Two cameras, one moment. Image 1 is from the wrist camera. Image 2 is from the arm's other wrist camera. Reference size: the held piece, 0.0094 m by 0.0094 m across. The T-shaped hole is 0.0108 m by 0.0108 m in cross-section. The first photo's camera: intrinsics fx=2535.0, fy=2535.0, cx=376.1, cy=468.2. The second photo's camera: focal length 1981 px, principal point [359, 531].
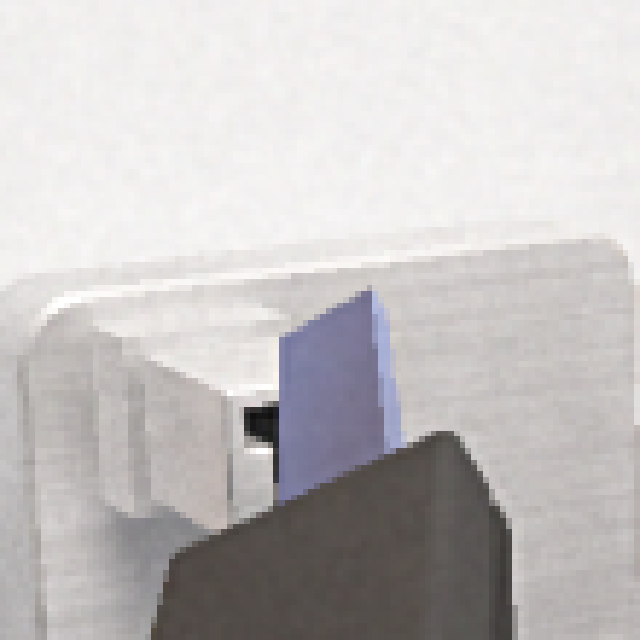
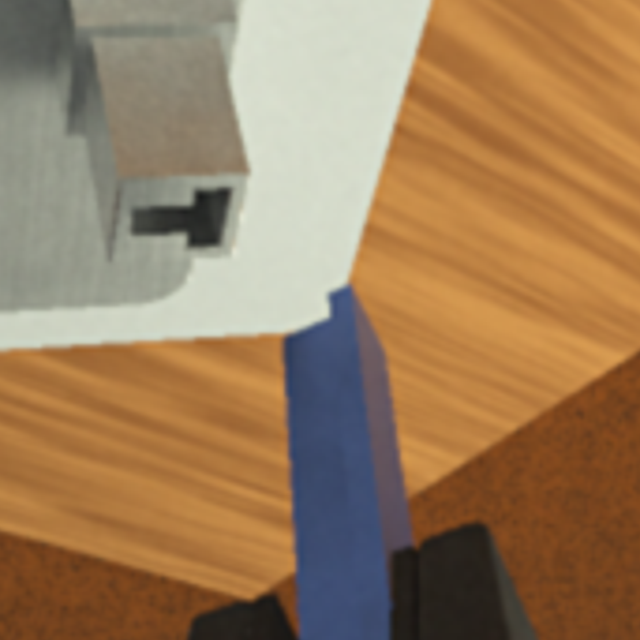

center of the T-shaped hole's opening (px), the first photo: [298, 456]
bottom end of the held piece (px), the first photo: [351, 355]
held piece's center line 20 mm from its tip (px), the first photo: [358, 453]
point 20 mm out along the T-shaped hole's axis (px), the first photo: [393, 500]
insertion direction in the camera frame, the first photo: [-0.45, -0.20, 0.87]
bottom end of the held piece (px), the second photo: [328, 334]
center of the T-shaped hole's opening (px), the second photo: [178, 221]
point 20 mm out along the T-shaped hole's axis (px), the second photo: [208, 367]
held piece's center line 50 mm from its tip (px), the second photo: [356, 614]
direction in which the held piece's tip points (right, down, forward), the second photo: [-0.06, -0.57, 0.82]
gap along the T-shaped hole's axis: 18.6 mm
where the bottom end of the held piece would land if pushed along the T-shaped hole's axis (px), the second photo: [296, 200]
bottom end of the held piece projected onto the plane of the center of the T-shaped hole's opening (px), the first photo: [265, 324]

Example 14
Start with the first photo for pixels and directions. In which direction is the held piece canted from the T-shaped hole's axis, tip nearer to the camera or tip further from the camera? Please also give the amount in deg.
further, 17°

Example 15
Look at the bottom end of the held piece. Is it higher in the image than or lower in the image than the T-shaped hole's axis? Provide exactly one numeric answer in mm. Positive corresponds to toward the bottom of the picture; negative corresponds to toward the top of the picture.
-10.4

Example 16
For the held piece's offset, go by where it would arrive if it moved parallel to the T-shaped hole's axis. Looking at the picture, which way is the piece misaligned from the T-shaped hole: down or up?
Up

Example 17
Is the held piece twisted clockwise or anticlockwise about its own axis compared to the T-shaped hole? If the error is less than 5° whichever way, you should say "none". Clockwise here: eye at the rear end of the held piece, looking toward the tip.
anticlockwise

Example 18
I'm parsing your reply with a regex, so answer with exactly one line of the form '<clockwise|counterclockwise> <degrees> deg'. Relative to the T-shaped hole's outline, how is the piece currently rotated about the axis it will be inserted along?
counterclockwise 31 deg

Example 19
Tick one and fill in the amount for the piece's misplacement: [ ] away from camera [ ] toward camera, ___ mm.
Toward camera, 8.7 mm

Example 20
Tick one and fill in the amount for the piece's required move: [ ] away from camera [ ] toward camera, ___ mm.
Away from camera, 8.7 mm

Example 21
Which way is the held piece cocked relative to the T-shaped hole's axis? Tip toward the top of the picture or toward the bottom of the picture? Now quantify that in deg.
up, 22°

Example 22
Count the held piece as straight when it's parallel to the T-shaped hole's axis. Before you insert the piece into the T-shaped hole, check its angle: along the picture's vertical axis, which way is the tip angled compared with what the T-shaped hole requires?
Up

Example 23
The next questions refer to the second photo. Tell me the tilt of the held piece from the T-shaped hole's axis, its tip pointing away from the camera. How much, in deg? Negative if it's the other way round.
27

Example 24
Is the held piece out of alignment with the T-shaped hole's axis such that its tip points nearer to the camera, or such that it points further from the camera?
further
